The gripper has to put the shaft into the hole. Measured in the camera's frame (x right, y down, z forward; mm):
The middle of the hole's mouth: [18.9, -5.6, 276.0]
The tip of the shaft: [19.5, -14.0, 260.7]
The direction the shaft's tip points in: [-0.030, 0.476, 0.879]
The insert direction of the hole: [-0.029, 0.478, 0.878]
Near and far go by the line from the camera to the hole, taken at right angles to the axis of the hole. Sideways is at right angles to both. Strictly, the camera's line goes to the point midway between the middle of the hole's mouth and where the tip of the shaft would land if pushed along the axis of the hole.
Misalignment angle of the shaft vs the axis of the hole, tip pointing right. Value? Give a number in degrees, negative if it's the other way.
0

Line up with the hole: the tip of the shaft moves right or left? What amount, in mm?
0.1 mm left

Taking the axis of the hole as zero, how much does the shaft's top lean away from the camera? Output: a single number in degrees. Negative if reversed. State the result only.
0
